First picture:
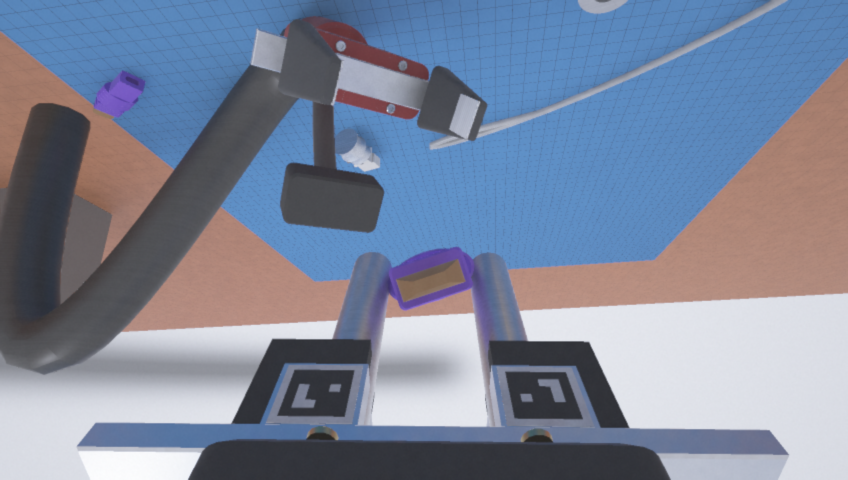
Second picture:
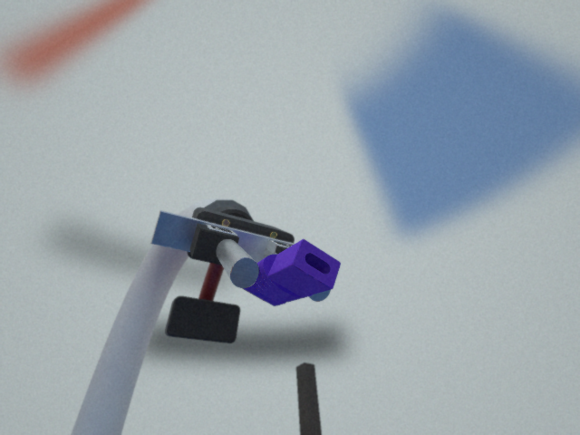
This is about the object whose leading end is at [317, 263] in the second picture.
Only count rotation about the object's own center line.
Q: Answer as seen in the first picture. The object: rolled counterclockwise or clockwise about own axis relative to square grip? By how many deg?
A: counterclockwise, 19 degrees
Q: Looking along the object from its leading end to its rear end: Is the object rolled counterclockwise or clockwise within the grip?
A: clockwise
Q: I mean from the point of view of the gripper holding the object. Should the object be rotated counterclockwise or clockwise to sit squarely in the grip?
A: clockwise
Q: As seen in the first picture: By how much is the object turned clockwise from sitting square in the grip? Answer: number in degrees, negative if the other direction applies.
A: -19
